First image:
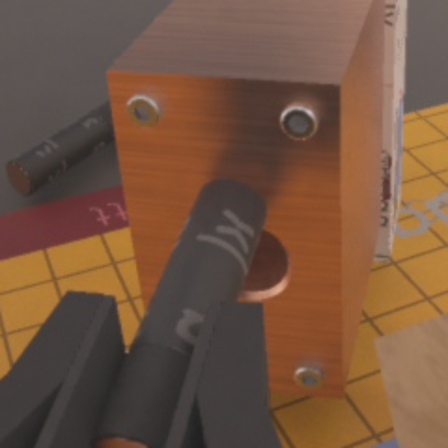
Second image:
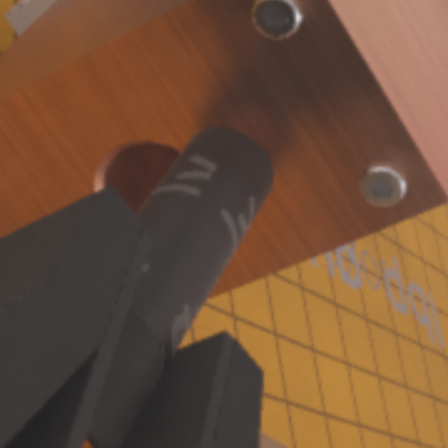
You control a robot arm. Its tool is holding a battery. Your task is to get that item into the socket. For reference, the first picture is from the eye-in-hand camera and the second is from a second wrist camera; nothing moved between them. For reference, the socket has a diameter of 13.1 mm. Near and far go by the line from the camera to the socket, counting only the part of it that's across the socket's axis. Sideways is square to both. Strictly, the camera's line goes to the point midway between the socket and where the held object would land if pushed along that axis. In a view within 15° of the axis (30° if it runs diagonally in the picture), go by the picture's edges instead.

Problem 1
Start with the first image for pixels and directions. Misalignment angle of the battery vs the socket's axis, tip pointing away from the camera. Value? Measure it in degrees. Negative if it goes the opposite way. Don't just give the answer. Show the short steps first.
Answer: If it were straight, the battery would be seen about 37° from end-on
It's seen about 44° from end-on
Its back end leans 44 - 37 = 7° further from the camera, so its tip points nearer to the camera
Answer: -7
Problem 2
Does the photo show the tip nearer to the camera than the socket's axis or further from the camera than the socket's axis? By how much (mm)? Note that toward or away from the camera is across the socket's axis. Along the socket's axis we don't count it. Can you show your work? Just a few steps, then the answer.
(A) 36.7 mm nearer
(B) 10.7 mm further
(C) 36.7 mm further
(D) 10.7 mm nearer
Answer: The first image: tip at (232, 205), socket at (245, 261)
The second image: tip at (229, 166), socket at (154, 196)
Let g be the gap along the axis, d the offset away from the first image's camera, and s the offset to the right in the first image
s ≈ -5.1 mm
In the first image it looks -6.7 mm out along the axis: 0.65 g + 0.76 d + 0.02 s = -6.7
In the second image it looks 5.5 mm across the axis (right is positive): -0.8 d + 0.6 s = 5.5
Solving: g = 2.4 mm, d = -10.7 mm
Answer: D
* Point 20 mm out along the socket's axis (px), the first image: (209, 349)
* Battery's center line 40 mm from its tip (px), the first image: (143, 434)
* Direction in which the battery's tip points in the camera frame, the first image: [0.13, -0.59, 0.80]
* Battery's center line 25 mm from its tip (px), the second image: (137, 306)
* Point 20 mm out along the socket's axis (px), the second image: (97, 296)
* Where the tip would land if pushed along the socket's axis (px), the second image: (235, 155)
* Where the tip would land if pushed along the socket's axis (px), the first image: (236, 196)
